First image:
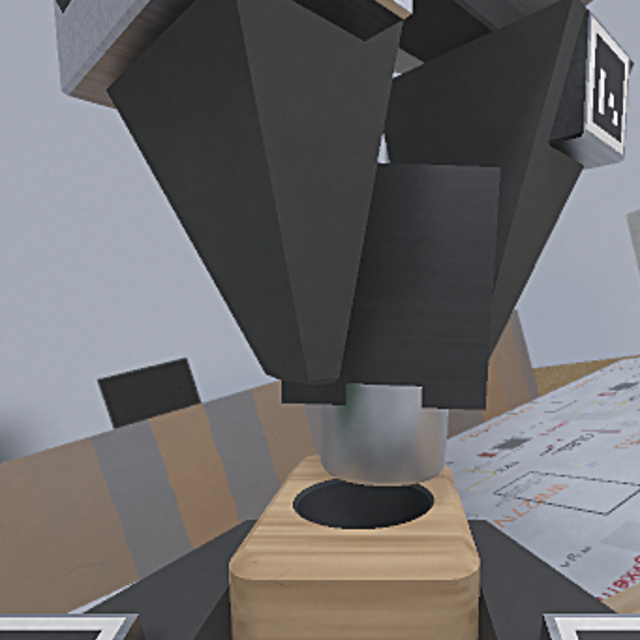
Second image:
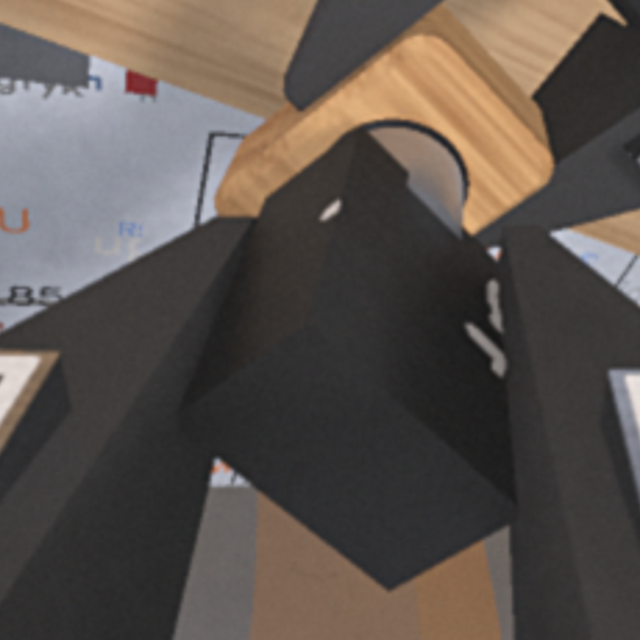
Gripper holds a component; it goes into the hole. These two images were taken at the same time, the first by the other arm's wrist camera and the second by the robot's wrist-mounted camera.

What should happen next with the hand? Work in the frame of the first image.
Swing the component's tail end 2.1° left, pivoting on its leading end. Move the component 3 mm left and 4 mm away from the camera. Then guide it straight in.
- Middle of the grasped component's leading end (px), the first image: [383, 464]
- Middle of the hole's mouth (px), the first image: [364, 498]
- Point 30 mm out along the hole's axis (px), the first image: [362, 316]
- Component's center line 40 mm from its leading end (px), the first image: [391, 198]
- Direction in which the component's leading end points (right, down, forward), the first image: [-0.04, 0.99, 0.13]
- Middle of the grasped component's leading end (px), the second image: [395, 184]
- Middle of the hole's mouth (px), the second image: [394, 184]
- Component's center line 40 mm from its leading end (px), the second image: [355, 442]
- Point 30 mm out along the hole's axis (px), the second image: [376, 341]
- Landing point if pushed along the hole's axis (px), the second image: [398, 156]
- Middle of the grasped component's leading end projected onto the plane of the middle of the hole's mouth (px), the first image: [383, 507]
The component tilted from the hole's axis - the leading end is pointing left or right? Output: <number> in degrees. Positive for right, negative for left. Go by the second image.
+1.3
